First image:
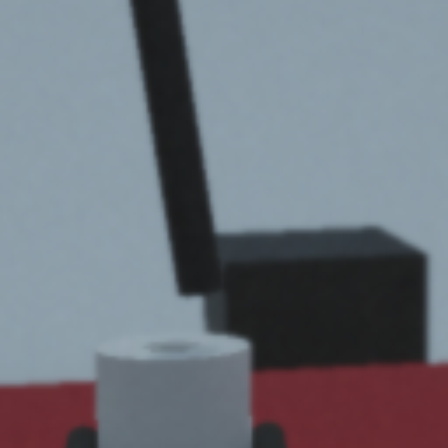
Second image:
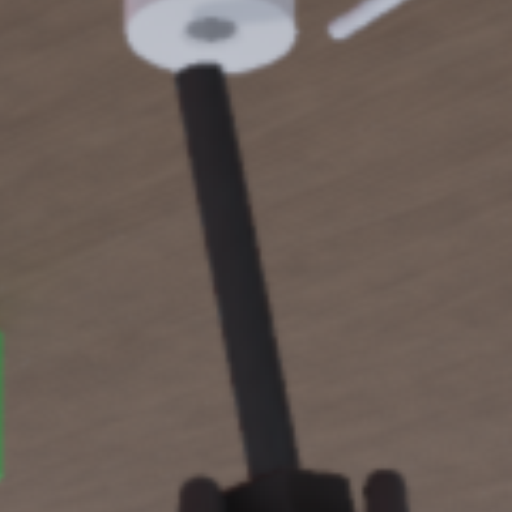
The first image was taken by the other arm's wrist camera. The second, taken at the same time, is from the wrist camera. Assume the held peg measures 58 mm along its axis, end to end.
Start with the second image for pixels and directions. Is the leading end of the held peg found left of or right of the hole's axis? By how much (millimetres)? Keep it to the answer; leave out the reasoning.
1.1 mm left
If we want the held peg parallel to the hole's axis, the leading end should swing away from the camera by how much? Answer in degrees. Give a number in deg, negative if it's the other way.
3
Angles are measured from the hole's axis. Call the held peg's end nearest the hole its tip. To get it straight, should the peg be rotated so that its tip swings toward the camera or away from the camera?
Away from the camera
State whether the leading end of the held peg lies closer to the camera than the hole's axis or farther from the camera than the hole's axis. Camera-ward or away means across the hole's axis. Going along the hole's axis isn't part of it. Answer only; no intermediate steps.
Closer
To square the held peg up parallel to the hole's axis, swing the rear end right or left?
Left
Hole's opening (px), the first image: (172, 346)
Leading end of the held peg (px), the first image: (200, 290)
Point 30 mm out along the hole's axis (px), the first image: (163, 14)
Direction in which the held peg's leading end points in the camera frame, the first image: [0.15, 0.94, 0.29]
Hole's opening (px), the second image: (211, 34)
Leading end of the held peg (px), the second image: (199, 73)
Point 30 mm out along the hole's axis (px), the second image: (219, 360)
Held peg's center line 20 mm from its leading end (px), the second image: (241, 294)
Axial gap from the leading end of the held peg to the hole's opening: 5.2 mm
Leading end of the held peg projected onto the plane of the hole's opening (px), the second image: (198, 18)
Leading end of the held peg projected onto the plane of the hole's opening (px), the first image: (202, 346)
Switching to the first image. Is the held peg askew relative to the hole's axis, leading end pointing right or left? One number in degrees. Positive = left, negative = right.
-8
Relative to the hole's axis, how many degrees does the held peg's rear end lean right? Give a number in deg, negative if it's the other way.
-8
